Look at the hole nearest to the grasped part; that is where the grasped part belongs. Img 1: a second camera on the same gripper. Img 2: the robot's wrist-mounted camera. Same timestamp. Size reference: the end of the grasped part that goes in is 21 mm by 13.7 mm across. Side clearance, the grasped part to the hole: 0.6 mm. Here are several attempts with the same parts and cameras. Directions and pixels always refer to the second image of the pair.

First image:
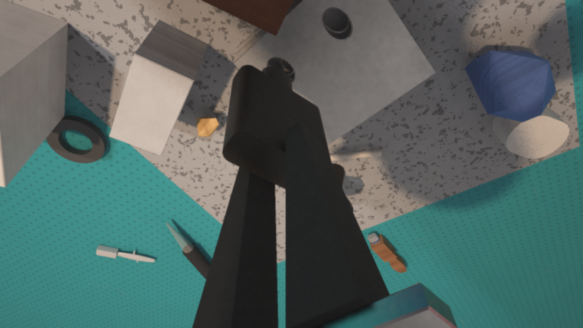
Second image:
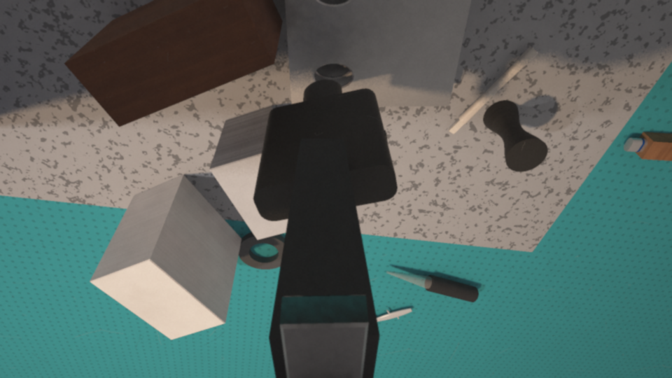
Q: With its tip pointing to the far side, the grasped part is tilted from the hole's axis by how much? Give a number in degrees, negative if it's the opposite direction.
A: 2
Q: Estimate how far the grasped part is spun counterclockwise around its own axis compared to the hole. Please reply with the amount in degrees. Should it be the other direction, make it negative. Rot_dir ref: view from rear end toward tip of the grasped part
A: 13
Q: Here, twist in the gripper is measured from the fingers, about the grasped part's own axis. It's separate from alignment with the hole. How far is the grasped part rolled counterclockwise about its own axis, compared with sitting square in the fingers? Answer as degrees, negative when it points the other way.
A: 13
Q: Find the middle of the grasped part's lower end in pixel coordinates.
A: (322, 91)
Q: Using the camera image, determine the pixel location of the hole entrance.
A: (333, 76)

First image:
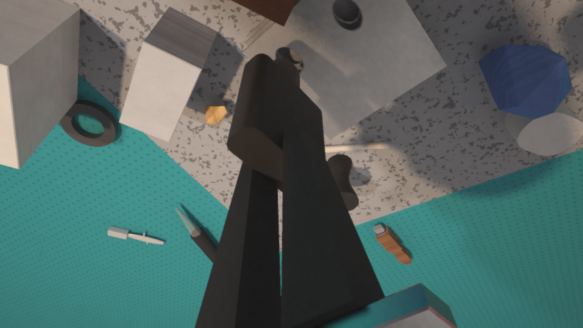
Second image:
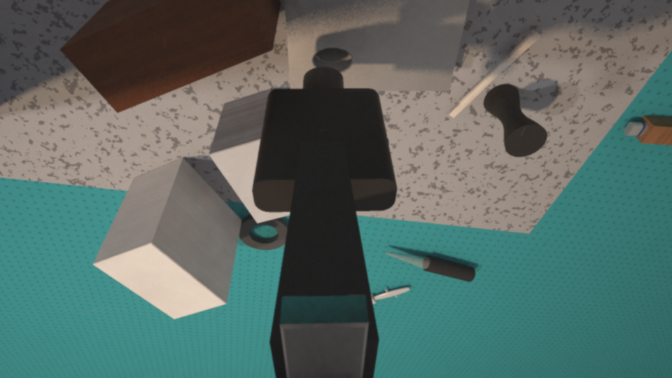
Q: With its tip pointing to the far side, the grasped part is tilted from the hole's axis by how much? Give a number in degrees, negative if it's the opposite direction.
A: 0
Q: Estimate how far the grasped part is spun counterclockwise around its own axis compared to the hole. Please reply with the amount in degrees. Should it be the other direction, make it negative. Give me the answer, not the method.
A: 0
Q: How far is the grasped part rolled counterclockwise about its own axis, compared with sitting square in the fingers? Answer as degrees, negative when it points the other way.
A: 0
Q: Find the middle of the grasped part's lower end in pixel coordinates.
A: (323, 78)
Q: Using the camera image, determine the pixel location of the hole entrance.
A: (332, 60)
